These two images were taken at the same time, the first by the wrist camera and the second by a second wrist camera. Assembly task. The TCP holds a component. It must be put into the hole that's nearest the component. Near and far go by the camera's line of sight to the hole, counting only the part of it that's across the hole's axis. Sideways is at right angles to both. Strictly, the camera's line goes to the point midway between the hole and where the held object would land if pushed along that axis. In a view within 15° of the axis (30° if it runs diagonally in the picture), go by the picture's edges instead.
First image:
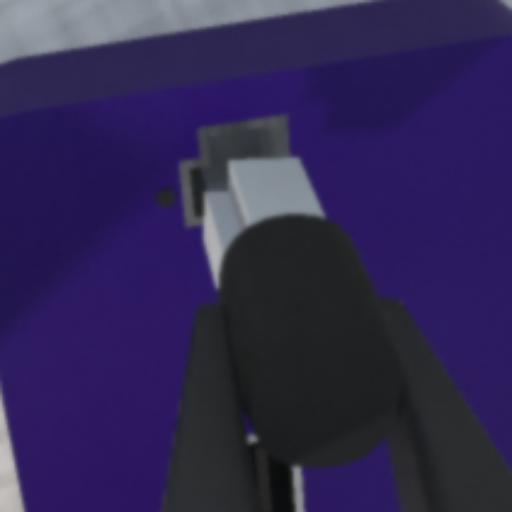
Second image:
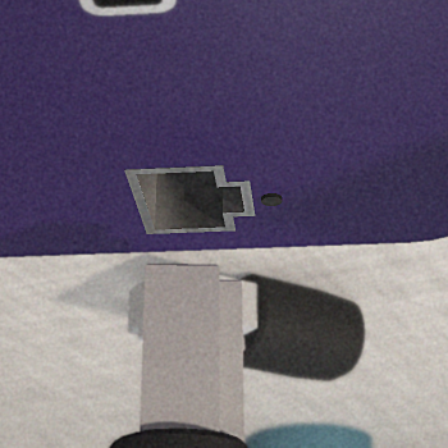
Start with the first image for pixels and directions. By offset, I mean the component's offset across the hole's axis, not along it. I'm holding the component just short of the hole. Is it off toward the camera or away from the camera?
It's off toward the camera.

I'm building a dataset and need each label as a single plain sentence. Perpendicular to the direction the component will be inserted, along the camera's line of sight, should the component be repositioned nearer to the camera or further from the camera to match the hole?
It should be repositioned further from the camera.

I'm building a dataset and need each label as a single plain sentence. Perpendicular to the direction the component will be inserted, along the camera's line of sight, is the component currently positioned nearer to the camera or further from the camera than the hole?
It is positioned nearer to the camera.

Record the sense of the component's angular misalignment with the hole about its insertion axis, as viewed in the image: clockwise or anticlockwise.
clockwise

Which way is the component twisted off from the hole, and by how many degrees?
Clockwise, 7°
